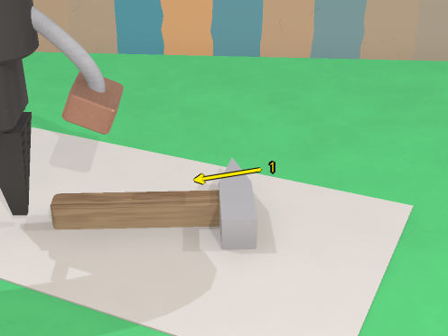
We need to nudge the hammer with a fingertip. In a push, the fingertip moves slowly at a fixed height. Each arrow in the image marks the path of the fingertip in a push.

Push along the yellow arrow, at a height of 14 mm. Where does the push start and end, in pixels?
From (259, 169) to (195, 180)

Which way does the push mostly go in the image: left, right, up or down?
left

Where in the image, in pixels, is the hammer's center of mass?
(228, 206)

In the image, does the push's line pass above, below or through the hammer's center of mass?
Above it

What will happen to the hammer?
It slides, and turns counterclockwise by about 35° (seen from above).
